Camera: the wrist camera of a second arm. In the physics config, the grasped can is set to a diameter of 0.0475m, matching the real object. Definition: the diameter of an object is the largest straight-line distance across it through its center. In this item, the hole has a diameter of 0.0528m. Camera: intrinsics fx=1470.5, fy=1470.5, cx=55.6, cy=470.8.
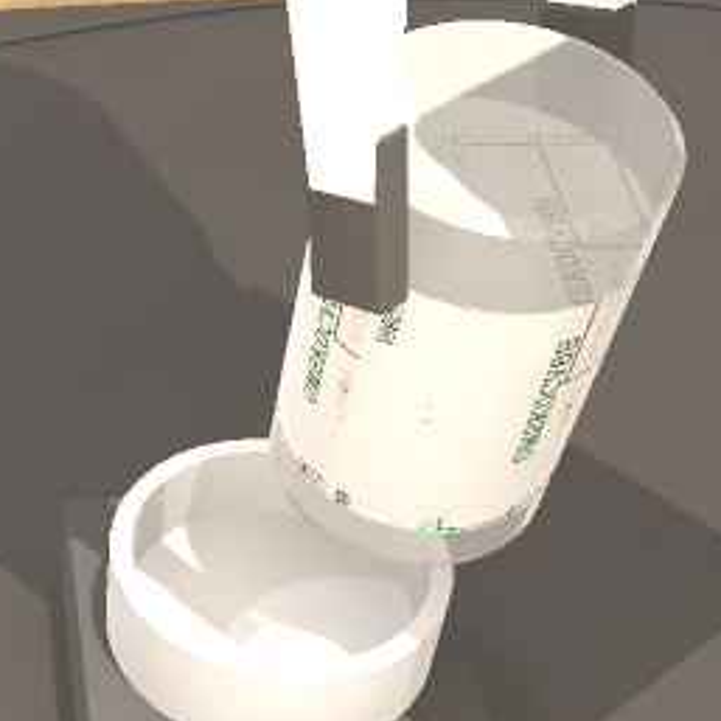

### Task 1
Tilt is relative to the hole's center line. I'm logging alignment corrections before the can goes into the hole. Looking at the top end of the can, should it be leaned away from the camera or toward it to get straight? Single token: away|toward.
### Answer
away

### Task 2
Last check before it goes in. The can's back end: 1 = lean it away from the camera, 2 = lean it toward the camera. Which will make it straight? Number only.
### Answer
1

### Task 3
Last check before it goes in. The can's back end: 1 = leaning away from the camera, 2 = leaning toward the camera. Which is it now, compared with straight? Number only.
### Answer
2

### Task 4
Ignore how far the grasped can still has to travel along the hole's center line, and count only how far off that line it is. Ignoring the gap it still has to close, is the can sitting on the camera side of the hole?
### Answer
No

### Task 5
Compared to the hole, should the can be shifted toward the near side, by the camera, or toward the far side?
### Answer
Toward the near side, 15.1 mm.

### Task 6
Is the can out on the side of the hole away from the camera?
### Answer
Yes

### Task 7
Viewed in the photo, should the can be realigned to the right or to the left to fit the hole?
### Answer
Left

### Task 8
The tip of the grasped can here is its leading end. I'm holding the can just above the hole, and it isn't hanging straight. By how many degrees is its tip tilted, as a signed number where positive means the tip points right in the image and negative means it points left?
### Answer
-2°
